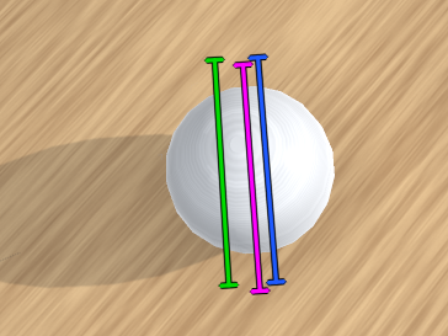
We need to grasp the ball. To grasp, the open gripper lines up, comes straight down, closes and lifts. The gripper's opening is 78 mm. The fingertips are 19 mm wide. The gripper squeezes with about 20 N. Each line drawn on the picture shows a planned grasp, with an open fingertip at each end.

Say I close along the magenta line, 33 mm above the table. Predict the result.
It's held firmly, and lifts cleanly.
